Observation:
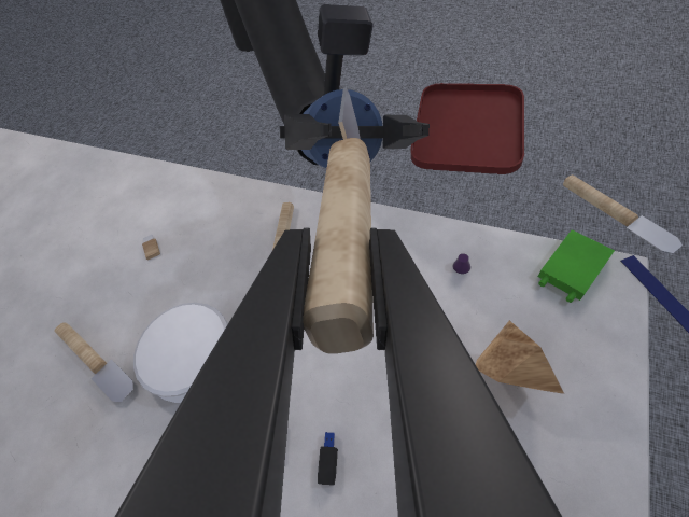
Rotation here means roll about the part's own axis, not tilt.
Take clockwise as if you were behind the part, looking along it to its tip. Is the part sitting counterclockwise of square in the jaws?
Yes

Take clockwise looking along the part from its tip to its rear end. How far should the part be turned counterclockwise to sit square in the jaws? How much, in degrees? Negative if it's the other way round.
+16

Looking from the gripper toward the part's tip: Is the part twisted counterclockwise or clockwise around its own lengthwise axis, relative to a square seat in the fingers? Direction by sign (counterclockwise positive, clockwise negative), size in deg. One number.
+16
